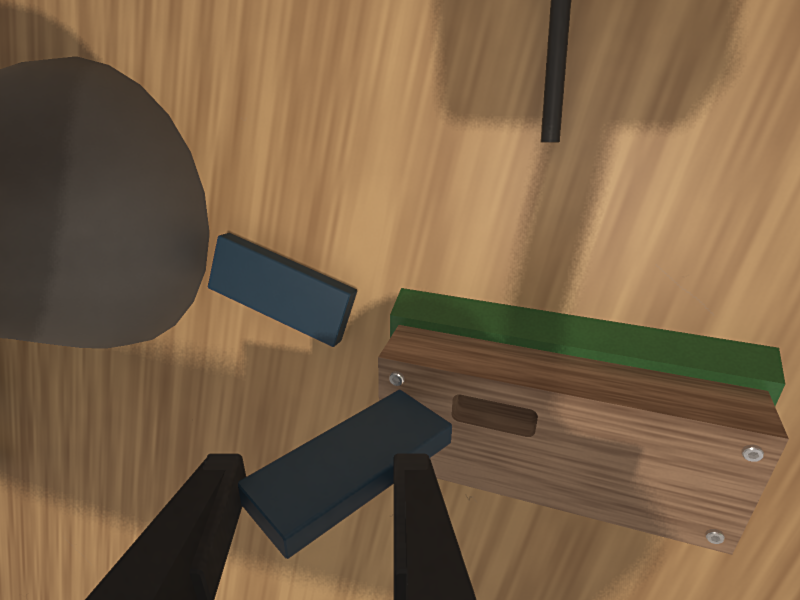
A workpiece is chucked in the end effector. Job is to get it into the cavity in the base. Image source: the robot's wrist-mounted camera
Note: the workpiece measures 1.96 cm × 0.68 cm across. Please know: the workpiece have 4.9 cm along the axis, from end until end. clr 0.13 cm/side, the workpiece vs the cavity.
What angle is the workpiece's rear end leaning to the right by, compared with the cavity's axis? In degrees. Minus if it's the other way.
-28
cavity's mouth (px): x=493, y=415
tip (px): x=424, y=415
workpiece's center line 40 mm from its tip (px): x=296, y=496
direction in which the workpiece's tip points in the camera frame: [0.73, -0.32, 0.60]
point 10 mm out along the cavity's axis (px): x=486, y=441
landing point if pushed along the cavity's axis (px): x=430, y=400
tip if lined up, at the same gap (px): x=489, y=430
